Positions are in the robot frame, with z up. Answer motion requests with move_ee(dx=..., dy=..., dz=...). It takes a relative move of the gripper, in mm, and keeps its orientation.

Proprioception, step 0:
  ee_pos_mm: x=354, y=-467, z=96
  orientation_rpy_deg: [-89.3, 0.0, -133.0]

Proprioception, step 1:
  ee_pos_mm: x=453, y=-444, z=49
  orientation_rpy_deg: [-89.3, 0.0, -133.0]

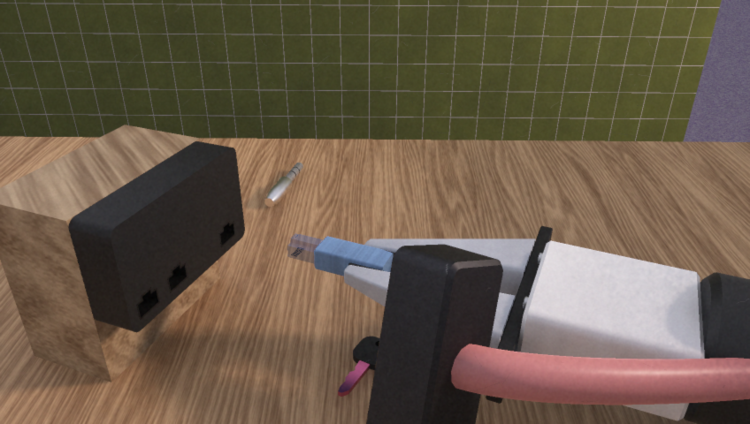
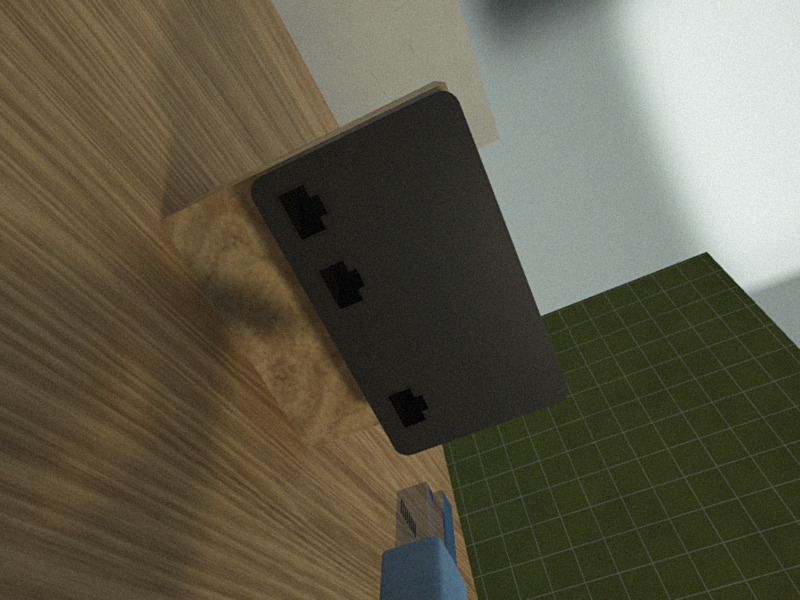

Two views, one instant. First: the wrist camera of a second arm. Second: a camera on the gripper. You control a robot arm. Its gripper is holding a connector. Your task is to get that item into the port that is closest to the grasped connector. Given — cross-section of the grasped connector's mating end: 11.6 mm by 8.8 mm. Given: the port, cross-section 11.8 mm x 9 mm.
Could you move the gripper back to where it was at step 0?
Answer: move_ee(dx=-99, dy=-23, dz=47)
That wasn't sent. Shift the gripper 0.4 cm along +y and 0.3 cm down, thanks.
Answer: move_ee(dx=0, dy=4, dz=-3)
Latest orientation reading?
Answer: [-89.3, 0.0, -133.0]
